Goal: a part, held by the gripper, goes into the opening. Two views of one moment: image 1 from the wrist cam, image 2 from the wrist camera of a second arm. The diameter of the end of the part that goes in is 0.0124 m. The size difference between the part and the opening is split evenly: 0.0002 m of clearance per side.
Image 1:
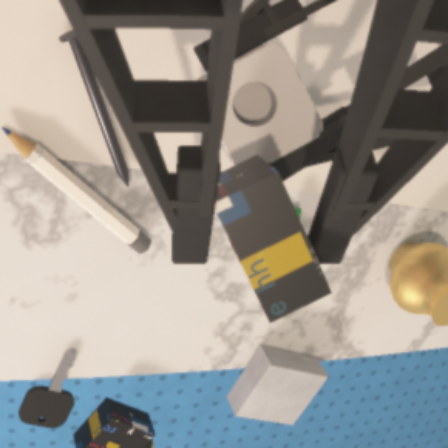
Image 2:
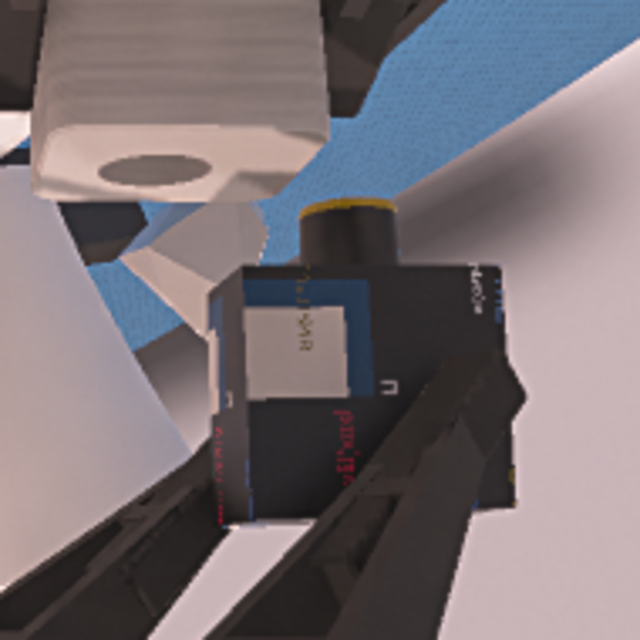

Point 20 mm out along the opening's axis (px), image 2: (159, 350)

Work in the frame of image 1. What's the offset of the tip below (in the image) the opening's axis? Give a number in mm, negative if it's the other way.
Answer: 31.3

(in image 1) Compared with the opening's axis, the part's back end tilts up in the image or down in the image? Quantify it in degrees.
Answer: 0 degrees

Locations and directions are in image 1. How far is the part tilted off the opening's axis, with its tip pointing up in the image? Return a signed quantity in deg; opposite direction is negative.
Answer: 0
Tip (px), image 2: (347, 209)
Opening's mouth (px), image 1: (254, 104)
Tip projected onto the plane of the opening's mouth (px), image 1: (249, 213)
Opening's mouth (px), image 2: (154, 171)
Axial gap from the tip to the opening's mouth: 0.2 mm
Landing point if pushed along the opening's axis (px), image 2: (347, 208)
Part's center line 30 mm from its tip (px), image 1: (268, 241)

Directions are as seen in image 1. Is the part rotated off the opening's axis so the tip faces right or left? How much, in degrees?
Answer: 0 degrees
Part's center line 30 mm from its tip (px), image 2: (360, 452)
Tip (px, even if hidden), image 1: (249, 213)

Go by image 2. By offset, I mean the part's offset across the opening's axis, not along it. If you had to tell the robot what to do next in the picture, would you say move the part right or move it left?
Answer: I'd say move it left.

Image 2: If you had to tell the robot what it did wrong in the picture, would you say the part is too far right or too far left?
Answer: I'd say it's too far right.
